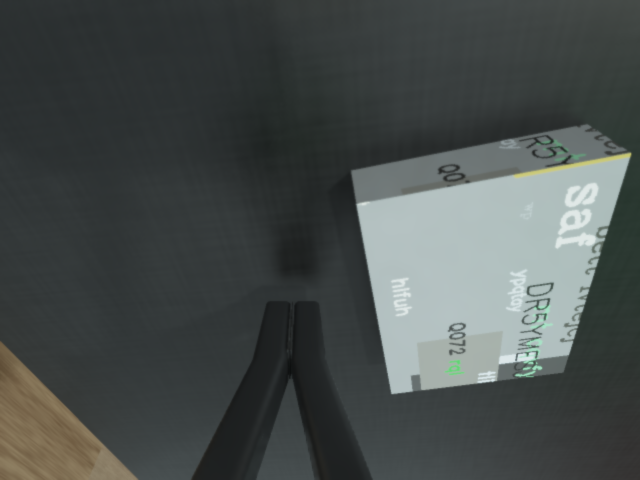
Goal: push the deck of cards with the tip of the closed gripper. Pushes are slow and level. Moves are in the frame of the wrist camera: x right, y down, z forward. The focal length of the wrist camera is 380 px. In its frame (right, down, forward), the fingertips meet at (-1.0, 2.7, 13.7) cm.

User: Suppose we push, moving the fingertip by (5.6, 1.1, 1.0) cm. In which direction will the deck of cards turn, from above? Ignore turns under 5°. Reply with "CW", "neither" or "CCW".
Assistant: CCW
